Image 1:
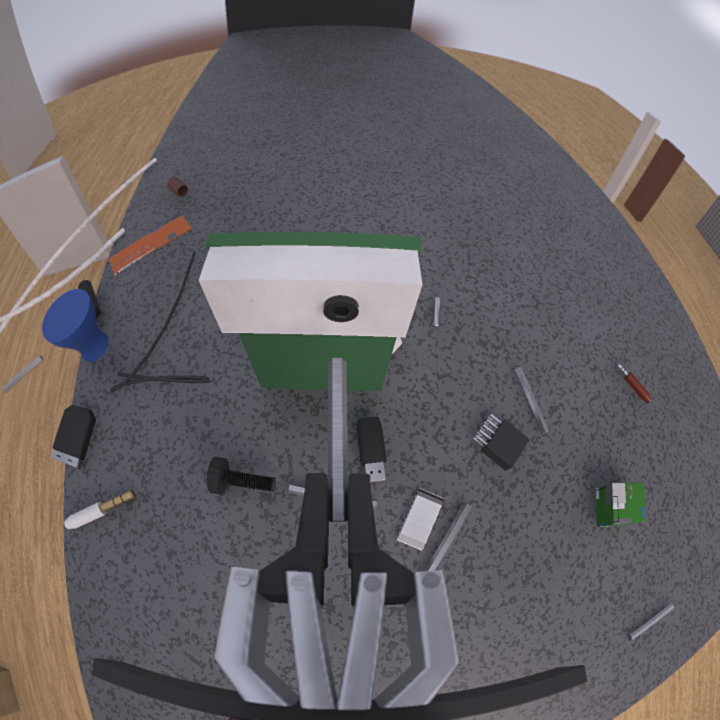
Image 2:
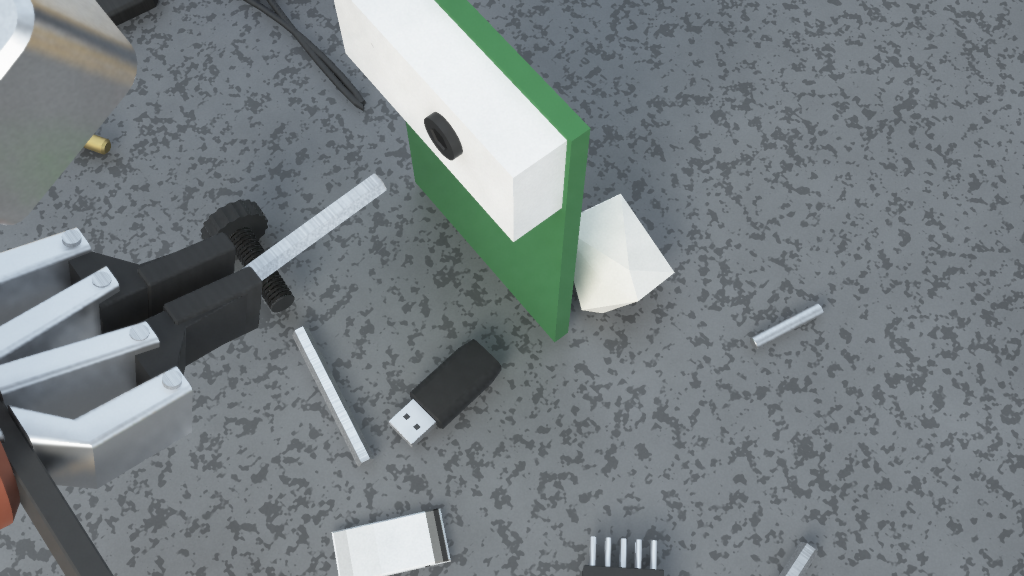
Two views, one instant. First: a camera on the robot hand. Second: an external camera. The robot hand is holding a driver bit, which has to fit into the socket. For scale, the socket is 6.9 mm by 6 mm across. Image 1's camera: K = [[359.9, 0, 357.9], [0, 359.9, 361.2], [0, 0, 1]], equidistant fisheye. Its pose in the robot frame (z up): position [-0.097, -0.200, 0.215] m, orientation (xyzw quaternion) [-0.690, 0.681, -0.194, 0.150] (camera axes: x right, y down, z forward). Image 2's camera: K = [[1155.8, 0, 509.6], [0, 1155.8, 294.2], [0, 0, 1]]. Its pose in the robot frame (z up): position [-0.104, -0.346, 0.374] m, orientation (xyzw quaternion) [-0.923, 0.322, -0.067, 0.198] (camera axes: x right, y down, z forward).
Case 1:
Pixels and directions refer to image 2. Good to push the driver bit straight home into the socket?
No. Tilt the driver bit's tail end 2° up in the image, pivoting on its leading end. Shift the driver bit 0.8 mm up in the image and 3.1 mm towards the camera. Then push it straight in.
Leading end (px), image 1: [337, 361]
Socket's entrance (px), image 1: [340, 312]
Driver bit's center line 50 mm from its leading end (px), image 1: [338, 501]
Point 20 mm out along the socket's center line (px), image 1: [339, 357]
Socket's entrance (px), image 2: [438, 139]
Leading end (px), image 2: [380, 181]
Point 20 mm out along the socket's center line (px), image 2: [379, 178]
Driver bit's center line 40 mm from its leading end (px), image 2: [260, 268]
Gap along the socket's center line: 19.6 mm
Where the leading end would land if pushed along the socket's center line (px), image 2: [437, 143]
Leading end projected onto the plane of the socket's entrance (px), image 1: [338, 316]
